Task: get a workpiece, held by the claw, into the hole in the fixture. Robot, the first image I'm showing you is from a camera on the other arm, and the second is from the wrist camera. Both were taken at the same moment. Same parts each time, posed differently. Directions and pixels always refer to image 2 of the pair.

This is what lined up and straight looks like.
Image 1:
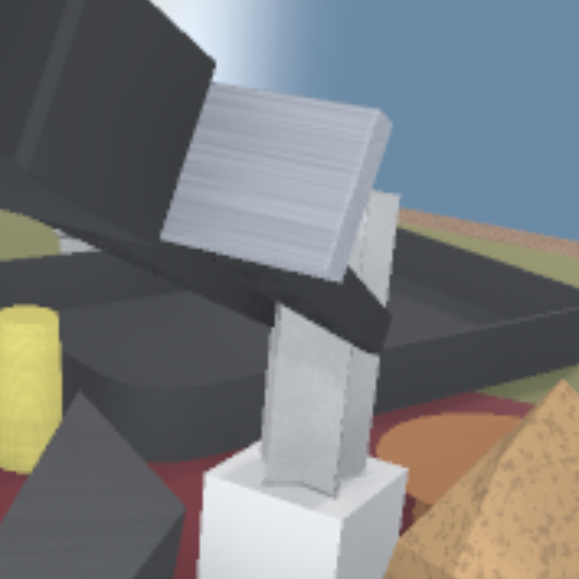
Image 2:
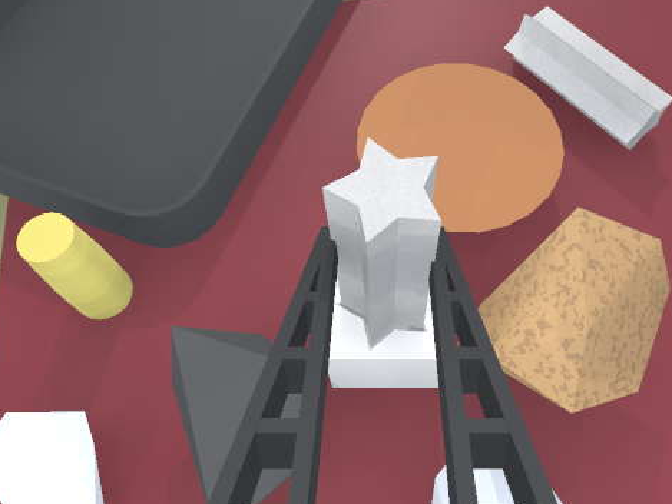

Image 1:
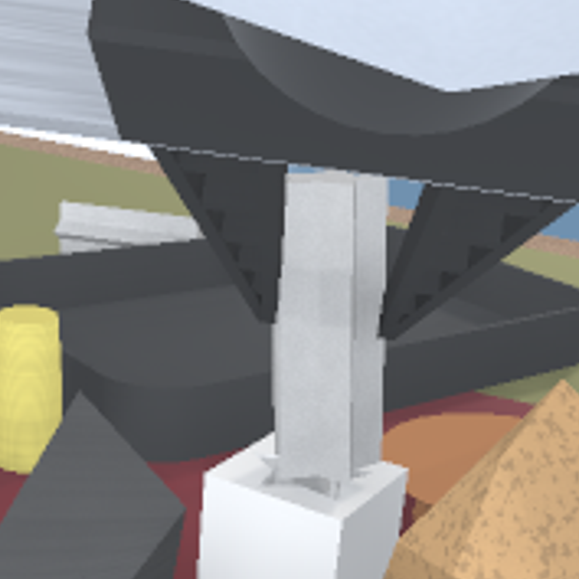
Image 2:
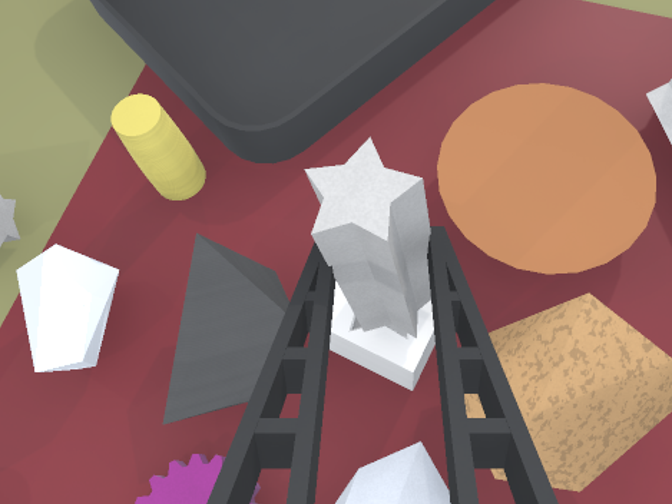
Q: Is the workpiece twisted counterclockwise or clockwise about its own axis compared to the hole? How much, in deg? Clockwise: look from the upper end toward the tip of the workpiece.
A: 1° clockwise
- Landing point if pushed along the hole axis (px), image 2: [396, 303]

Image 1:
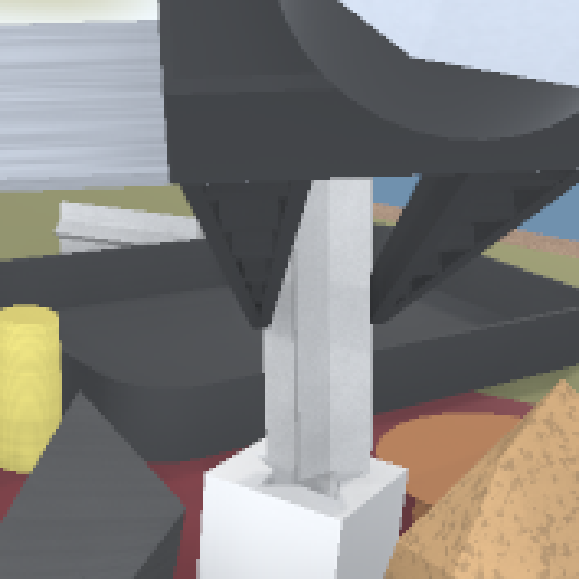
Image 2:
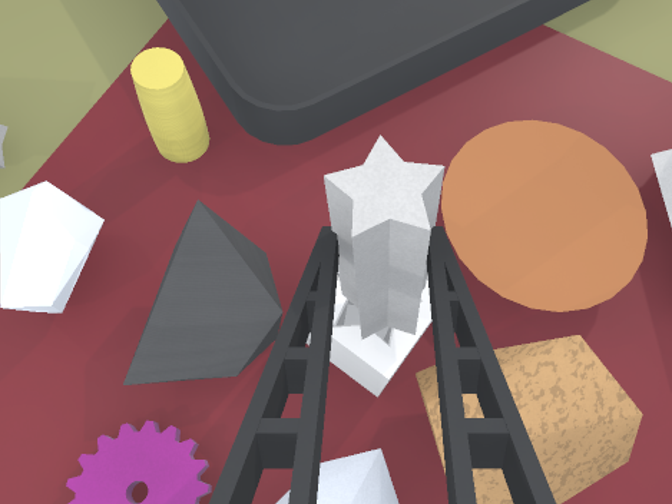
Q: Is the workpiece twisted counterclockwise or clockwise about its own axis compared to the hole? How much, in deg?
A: 23° counterclockwise
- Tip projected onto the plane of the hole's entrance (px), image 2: [383, 307]

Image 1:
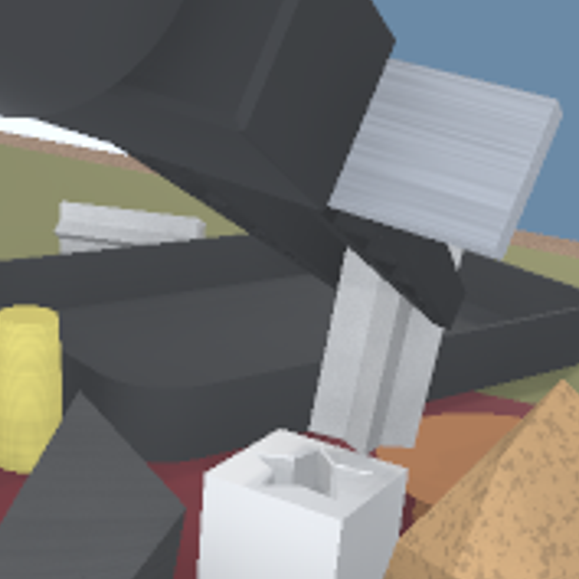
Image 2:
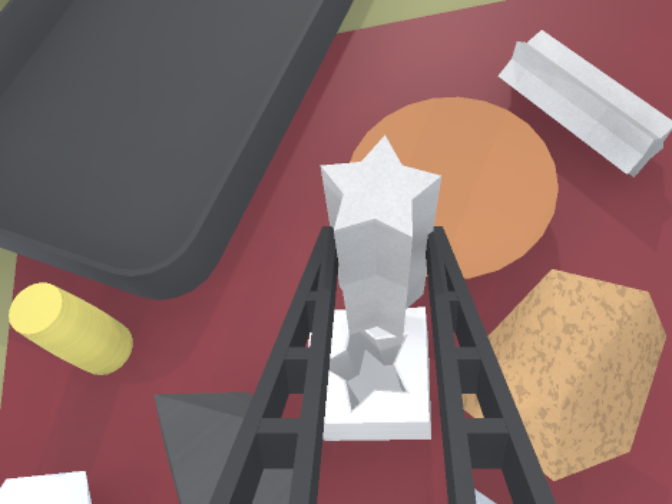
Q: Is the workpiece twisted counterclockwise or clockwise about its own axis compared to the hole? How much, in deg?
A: 24° clockwise
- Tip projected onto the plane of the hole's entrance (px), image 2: [381, 309]

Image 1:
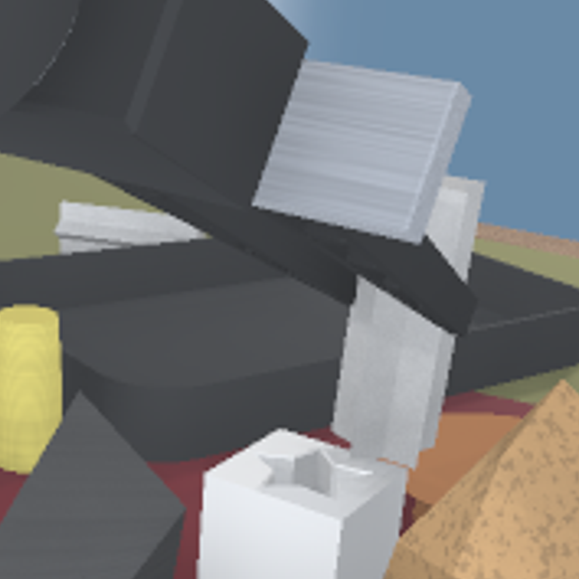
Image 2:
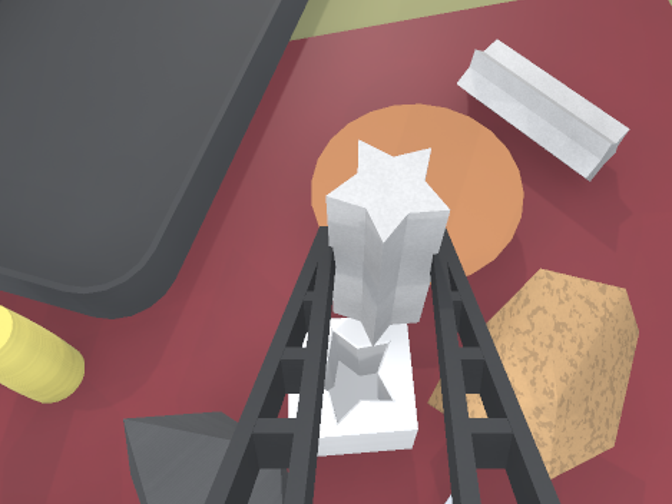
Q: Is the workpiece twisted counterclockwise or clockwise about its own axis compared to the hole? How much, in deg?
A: 7° counterclockwise
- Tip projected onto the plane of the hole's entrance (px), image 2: [377, 307]

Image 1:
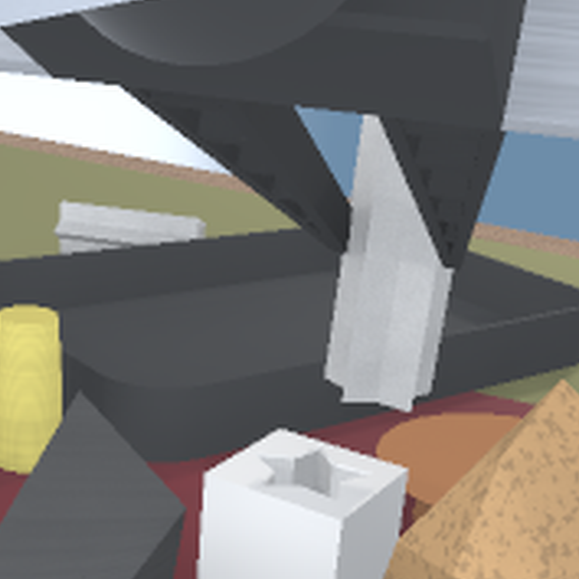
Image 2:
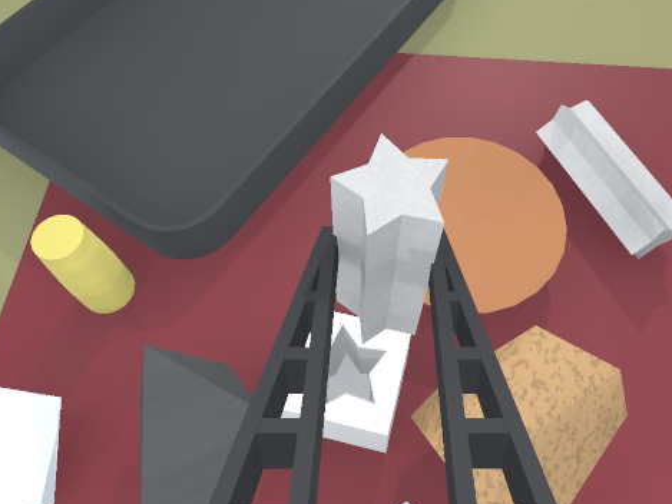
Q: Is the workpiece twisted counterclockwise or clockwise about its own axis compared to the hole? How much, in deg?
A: 7° counterclockwise
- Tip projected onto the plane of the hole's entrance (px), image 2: [380, 325]
